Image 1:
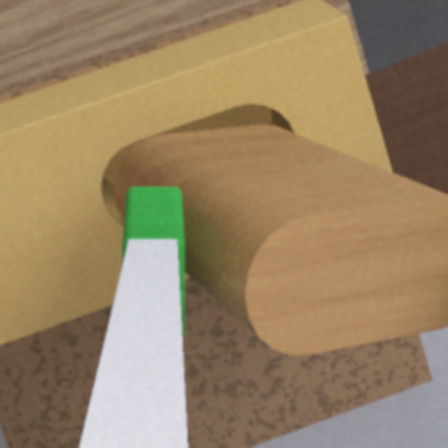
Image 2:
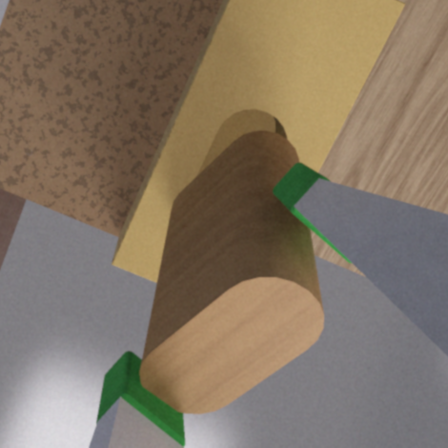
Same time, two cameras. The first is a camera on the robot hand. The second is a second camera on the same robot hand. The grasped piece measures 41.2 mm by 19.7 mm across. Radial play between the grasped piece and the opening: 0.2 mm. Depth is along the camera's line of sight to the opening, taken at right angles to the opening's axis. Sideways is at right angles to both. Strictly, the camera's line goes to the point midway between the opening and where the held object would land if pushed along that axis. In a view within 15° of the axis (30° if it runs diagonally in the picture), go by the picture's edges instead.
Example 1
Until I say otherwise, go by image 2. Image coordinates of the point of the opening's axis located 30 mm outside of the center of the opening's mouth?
(244, 215)

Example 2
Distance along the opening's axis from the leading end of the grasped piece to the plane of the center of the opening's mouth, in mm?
6 mm

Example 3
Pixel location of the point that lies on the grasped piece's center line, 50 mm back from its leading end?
(228, 318)

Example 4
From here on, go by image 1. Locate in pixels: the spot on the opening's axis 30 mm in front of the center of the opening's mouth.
(227, 225)

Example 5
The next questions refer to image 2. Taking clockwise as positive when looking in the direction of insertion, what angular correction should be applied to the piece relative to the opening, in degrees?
-18°

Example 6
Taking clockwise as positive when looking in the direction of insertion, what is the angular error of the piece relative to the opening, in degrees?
18°

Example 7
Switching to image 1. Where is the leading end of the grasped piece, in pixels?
(212, 178)

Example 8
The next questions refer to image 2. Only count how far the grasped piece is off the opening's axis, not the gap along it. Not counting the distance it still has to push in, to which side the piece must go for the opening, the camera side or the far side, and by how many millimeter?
To the camera side, 1 mm.

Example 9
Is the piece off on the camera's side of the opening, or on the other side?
the other side

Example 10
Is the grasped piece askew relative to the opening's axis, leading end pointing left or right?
right

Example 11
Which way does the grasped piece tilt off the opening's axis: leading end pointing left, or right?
right

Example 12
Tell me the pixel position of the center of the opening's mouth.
(234, 179)

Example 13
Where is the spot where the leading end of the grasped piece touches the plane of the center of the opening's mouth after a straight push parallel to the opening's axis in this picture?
(231, 183)

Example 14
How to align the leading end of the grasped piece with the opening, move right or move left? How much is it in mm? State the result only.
right, 1 mm

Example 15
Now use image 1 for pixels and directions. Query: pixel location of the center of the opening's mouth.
(200, 168)

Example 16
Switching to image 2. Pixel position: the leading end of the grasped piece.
(233, 189)

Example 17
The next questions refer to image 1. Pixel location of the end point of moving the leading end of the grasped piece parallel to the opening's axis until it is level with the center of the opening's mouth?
(206, 168)

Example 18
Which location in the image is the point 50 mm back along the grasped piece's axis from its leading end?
(343, 255)

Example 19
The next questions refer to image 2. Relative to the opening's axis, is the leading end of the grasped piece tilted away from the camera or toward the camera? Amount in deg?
toward, 12°

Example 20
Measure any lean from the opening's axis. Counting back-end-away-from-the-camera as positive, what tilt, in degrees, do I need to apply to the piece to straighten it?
-12 degrees
